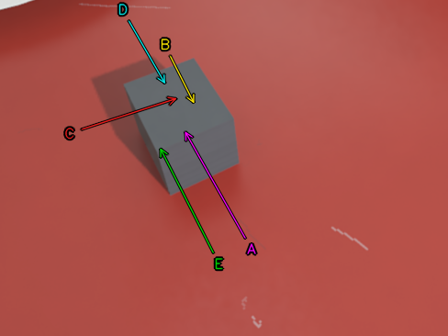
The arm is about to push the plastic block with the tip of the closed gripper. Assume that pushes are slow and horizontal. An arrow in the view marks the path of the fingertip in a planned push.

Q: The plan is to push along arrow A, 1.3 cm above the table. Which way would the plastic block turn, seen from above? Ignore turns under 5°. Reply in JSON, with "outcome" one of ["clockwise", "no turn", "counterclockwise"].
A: {"outcome": "no turn"}
